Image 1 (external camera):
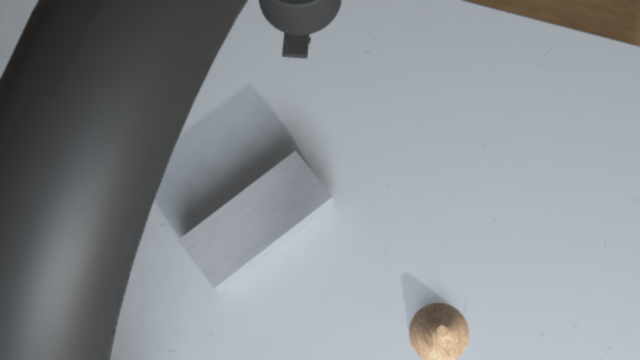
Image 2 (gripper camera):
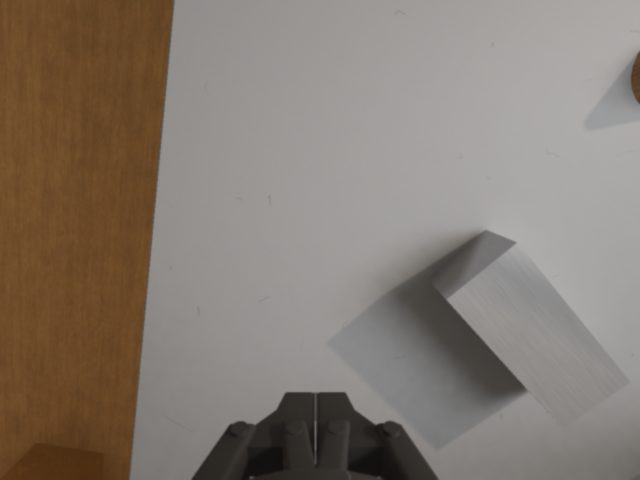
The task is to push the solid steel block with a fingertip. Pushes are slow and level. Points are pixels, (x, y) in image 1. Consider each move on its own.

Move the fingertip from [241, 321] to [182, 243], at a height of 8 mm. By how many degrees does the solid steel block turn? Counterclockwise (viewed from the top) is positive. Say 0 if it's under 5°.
-48

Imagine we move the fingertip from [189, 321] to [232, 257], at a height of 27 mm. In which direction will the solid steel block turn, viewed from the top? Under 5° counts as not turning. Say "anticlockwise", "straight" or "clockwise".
straight

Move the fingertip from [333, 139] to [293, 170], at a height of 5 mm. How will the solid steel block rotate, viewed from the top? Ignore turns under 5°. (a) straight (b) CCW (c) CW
a

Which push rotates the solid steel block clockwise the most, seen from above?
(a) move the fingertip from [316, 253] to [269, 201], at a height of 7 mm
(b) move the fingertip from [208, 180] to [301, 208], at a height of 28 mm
(b)
